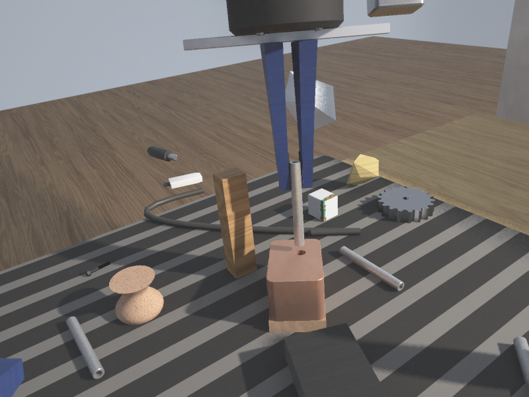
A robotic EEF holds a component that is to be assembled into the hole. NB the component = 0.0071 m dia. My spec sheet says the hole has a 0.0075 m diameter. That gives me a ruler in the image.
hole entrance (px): (300, 252)
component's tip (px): (299, 244)
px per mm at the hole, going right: 1.4
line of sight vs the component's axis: 63°
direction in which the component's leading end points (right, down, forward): [0.08, 0.93, 0.36]
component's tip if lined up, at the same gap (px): (300, 246)
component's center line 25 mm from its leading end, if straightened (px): (297, 211)
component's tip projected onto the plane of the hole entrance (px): (299, 250)

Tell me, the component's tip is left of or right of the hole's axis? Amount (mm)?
0 mm
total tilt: 0°
